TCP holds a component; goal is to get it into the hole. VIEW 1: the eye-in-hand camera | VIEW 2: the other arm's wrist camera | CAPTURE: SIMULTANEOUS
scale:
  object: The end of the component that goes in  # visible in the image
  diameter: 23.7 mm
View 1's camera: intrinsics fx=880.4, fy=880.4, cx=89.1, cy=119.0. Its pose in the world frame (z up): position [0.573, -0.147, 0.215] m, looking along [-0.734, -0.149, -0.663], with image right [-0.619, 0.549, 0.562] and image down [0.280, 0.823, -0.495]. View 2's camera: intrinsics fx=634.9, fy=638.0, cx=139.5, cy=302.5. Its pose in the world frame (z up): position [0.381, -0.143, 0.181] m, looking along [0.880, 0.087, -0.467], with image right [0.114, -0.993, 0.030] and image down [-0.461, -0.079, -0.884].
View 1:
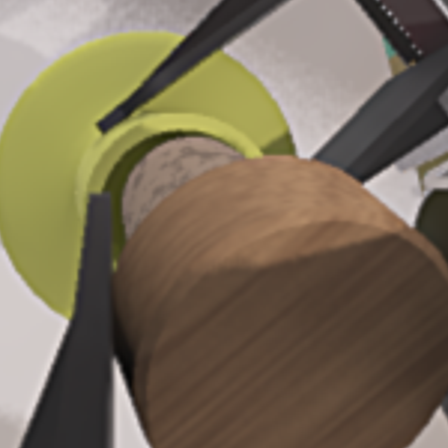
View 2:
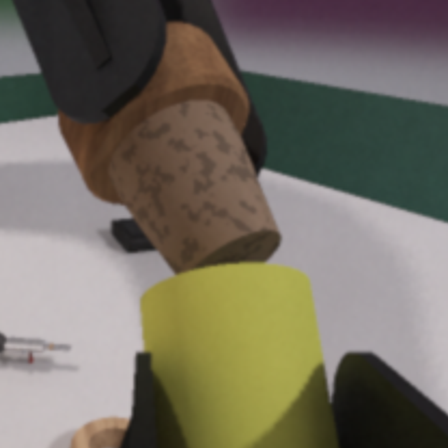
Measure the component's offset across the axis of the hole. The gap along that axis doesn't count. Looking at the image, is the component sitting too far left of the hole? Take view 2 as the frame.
No
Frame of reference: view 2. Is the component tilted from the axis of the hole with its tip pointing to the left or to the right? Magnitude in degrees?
right, 20°
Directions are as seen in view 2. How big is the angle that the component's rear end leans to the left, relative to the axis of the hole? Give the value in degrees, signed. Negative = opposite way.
20
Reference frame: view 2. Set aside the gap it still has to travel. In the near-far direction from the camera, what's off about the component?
It's too near the camera.
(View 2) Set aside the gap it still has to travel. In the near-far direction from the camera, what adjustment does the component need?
Move it farther from the camera.
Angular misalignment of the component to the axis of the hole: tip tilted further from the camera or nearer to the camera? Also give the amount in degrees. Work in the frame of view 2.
nearer, 1°
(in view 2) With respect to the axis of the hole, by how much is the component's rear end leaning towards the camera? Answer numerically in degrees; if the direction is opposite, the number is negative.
-1
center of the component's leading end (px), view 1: [187, 200]
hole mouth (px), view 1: [182, 213]
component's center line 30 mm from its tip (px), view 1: [269, 317]
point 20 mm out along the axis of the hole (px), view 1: [207, 232]
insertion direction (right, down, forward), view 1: [-0.04, -0.01, 1.00]
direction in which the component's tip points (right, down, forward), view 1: [-0.18, -0.32, 0.93]
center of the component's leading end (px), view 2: [233, 263]
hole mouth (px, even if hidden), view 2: [223, 295]
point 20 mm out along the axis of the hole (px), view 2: [210, 189]
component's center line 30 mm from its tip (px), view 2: [158, 131]
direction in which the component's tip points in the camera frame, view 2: [0.41, 0.84, -0.36]
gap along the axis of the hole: 5.1 mm
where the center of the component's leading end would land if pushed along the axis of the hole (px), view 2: [236, 292]
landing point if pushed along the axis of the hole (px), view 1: [182, 196]
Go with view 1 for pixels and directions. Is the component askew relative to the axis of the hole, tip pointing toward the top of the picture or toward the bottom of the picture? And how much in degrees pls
up, 18°
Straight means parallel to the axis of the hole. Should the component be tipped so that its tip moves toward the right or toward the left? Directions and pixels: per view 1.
Its tip should move toward the right.
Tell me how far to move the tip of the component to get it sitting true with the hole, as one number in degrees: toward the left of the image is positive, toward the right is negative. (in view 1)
-8°
